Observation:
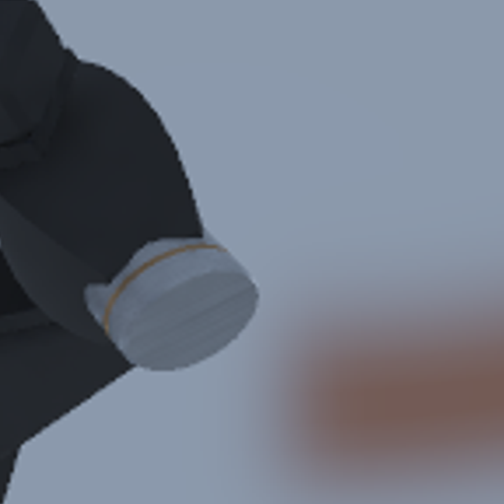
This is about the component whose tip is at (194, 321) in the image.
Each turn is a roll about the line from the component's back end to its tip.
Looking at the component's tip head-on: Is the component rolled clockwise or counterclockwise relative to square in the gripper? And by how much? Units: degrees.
clockwise, 12 degrees
